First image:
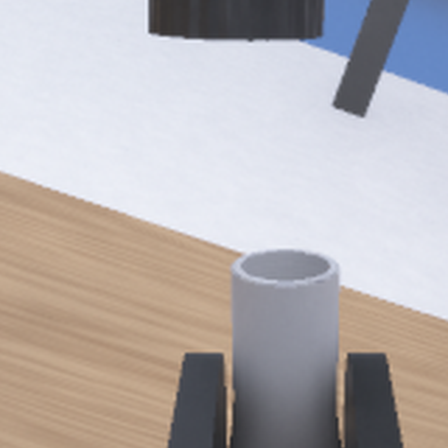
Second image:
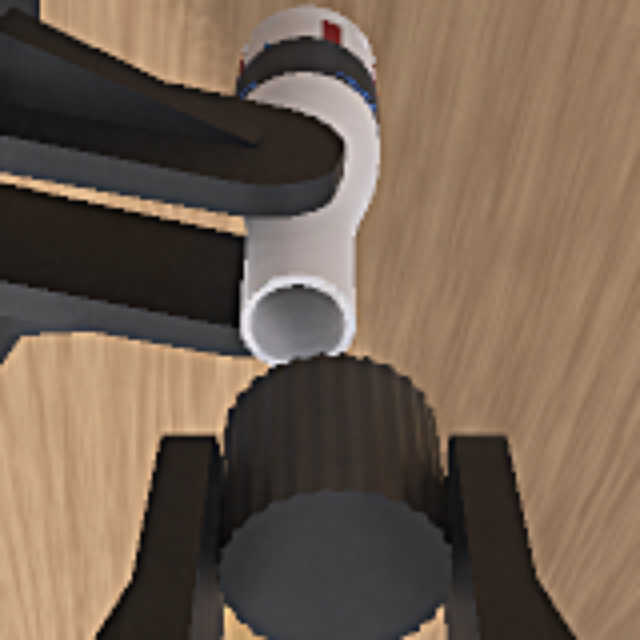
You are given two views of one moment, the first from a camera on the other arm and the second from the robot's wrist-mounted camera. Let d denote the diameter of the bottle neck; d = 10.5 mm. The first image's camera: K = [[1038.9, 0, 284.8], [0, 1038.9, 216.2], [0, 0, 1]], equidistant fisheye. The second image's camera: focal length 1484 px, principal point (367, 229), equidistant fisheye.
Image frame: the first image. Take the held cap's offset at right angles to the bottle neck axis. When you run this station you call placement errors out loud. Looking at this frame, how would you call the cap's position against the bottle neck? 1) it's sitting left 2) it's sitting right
1
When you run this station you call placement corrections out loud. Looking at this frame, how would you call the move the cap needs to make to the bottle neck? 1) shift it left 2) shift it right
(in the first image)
2
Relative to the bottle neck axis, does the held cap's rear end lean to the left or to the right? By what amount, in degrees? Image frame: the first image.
1.8° right
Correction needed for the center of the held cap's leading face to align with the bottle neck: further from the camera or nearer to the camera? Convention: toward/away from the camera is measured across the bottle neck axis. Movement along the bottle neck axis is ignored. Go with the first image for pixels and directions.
nearer
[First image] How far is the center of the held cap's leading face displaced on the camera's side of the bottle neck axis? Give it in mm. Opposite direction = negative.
-2.6
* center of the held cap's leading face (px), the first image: (235, 32)
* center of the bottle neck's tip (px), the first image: (285, 265)
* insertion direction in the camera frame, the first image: [0.00, 0.96, 0.29]
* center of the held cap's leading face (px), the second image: (330, 438)
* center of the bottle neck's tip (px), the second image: (297, 325)
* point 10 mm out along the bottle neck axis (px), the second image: (295, 390)
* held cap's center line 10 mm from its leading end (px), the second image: (334, 528)
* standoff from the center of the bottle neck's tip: 22.1 mm
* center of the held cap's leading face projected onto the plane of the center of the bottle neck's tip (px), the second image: (330, 284)
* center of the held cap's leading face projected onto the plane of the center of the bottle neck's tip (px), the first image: (238, 256)
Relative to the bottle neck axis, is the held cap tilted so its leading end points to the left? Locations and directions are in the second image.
yes
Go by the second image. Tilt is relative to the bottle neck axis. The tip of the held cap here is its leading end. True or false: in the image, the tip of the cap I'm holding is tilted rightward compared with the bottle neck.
False
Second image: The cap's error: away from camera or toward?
Toward the camera.
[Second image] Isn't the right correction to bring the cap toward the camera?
No
